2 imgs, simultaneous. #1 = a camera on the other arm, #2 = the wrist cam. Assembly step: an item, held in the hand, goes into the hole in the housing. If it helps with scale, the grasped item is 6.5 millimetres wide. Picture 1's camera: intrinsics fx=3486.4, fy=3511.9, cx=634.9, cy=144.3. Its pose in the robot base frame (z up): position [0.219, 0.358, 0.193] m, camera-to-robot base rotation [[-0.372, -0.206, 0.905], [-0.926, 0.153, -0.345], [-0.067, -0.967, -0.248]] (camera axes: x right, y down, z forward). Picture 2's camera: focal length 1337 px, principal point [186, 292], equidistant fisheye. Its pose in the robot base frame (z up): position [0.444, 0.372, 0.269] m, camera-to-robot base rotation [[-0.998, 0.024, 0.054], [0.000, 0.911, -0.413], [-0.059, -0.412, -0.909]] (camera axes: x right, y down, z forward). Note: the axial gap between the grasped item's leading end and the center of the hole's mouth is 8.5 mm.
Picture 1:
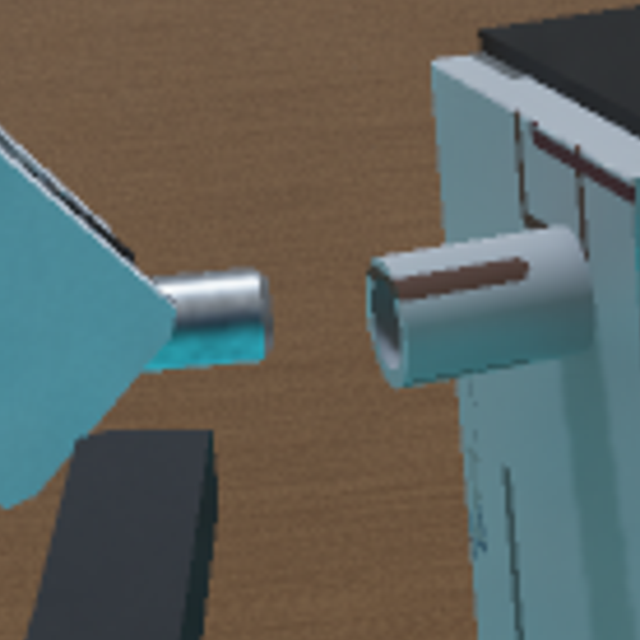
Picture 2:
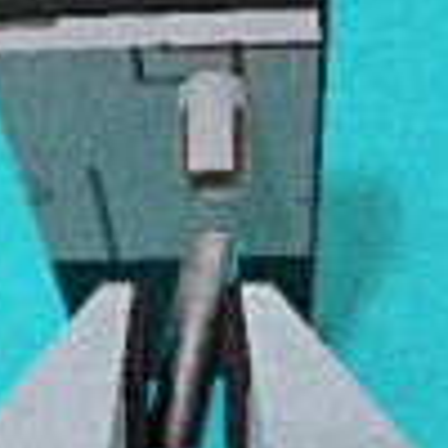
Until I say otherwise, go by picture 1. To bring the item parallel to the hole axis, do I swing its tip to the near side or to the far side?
Far side
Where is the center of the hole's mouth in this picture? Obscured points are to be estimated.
[386, 323]
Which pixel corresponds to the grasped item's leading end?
[269, 312]
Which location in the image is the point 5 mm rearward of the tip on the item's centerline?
[198, 319]
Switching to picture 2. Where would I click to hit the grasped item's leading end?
[215, 237]
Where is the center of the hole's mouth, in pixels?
[214, 186]
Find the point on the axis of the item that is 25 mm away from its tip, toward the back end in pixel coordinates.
[176, 426]
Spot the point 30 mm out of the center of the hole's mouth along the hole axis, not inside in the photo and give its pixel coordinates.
[216, 409]
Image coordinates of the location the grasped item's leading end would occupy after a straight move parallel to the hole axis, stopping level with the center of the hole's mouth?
[214, 177]
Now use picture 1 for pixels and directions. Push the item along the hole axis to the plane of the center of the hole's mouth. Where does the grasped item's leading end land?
[384, 292]
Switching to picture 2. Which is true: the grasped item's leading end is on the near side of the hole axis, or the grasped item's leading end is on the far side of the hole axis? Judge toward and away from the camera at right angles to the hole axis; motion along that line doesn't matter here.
Near side
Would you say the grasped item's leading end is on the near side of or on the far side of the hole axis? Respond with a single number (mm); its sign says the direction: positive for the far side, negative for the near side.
-2.3
